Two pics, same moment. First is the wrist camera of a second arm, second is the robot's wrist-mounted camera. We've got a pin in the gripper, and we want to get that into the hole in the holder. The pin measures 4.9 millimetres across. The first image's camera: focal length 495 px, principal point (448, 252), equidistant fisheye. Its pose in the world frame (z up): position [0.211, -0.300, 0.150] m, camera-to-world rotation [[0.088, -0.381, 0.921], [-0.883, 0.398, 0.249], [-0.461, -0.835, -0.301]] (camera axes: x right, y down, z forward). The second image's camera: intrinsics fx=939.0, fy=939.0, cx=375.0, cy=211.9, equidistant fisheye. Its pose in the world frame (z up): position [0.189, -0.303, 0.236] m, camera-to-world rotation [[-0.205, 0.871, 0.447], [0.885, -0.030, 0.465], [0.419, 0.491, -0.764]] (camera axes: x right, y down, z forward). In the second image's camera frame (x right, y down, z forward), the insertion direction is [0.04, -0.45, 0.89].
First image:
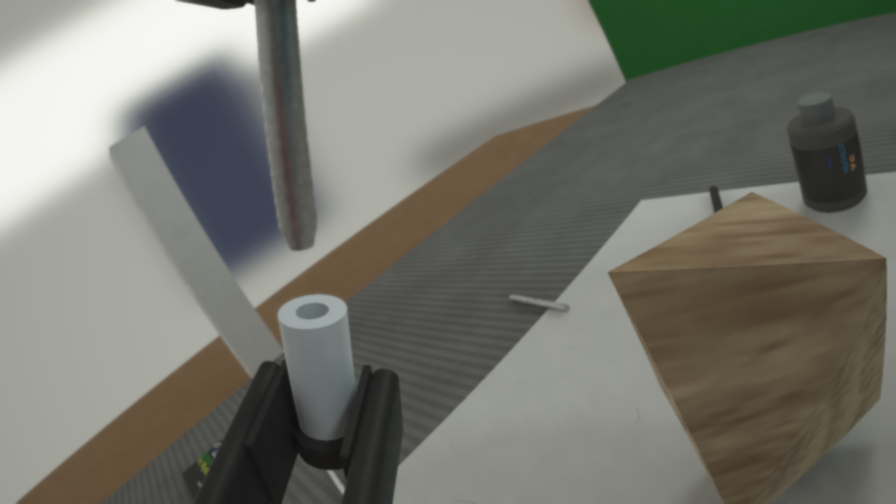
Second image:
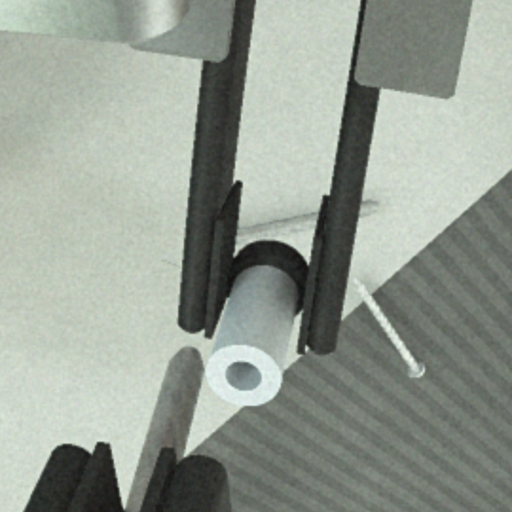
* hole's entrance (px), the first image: (312, 310)
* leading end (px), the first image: (301, 246)
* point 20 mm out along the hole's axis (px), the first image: (299, 199)
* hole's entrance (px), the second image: (243, 376)
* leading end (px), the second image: (189, 355)
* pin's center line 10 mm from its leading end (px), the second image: (176, 401)
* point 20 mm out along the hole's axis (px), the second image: (221, 459)
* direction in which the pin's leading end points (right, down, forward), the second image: [0.00, -0.45, 0.89]
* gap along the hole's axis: 19 mm
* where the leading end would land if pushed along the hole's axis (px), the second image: (215, 283)
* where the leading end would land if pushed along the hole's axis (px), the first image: (318, 368)

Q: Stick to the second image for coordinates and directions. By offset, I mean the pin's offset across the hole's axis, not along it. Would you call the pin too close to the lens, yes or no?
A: Yes

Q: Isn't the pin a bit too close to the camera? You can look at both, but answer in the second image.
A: Yes

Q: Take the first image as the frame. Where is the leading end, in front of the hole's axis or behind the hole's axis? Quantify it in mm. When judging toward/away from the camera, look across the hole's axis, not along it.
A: 17 mm in front

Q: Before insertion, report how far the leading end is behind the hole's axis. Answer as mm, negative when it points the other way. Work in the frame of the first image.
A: -17
